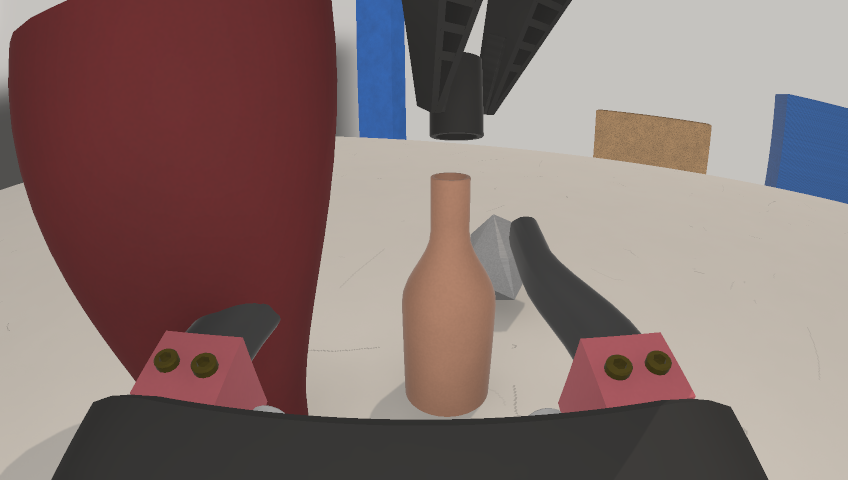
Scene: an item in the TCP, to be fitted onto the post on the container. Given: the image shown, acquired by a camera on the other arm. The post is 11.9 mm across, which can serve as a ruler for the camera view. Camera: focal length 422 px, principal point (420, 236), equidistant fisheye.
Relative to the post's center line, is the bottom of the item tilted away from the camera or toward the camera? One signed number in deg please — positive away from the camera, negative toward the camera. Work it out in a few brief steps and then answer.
If it were straight, the item would be seen about 83° from end-on
It's seen about 99° from end-on
Its back end leans 99 - 83 = 16° away from the camera, so its bottom points toward the camera
Final answer: -16
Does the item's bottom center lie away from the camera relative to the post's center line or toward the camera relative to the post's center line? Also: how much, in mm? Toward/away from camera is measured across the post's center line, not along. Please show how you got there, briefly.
Bottom at (456, 136), post at (450, 176)
Gap along the axis ≈ 11.5 mm
Pushed straight on, it lands at (456, 175)
Its miss has a component of 1.4 px away from the camera
Scale that way ≈ 0.71 px/mm
Offset = 1.4 / 0.71 = 2.0 mm
Final answer: 2.0 mm away
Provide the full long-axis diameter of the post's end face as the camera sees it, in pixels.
40
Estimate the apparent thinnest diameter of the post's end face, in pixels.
9
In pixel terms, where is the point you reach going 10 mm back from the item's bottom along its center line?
(456, 103)
